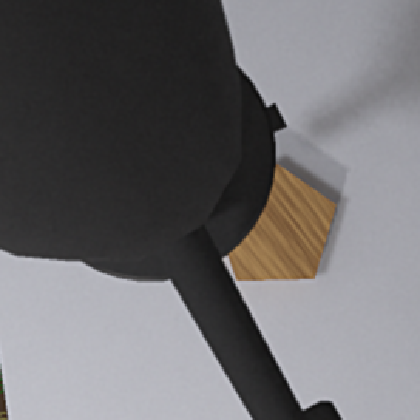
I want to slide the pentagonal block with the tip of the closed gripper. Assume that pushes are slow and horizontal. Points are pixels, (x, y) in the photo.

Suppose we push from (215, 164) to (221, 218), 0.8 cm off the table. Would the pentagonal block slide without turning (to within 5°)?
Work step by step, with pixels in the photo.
In the photo, it goes mostly down.
The center of mass is at (273, 226).
The push's line passes left of the center of mass.
Pushing down, left of the center of mass, turns it counterclockwise.
Answer: No.
